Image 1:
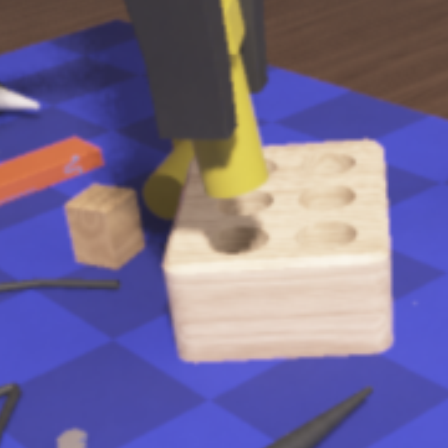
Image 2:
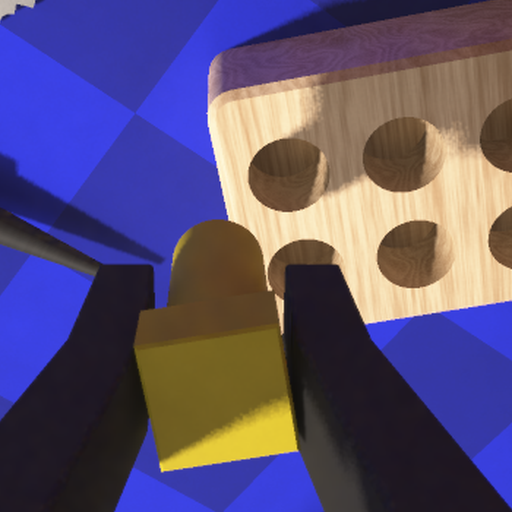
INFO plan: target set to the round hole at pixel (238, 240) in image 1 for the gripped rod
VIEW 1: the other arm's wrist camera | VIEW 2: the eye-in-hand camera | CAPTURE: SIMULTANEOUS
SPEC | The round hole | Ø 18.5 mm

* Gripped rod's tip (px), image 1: x=236, y=183
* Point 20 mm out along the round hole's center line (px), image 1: x=231, y=177
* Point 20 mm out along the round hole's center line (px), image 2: x=296, y=219
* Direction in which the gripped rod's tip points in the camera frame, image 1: [0.22, 0.79, 0.57]
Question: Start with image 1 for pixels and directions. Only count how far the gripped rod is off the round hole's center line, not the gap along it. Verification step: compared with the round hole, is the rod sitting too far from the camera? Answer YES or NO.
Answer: NO
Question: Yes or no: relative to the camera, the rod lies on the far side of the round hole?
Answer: No
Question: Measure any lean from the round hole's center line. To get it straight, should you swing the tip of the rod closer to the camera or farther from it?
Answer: farther
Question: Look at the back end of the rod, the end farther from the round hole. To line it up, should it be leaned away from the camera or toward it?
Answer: Toward it
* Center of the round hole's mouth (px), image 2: x=288, y=175
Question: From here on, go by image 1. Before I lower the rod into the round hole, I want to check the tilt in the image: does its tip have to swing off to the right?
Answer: No
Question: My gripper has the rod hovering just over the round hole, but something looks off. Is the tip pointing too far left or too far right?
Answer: Too far right.
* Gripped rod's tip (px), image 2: x=218, y=262
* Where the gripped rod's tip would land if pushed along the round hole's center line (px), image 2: x=218, y=202
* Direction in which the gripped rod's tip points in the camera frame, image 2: [0.00, -0.24, 0.97]
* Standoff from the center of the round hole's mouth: 25.3 mm
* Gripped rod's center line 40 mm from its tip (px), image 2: x=218, y=372
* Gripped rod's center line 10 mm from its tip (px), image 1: x=227, y=148
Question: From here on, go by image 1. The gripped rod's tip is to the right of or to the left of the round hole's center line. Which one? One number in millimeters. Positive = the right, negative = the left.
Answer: 1.4
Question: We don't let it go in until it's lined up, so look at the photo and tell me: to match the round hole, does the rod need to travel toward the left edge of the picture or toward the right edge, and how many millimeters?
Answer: Toward the left edge, 1.4 mm
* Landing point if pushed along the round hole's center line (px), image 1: x=246, y=266
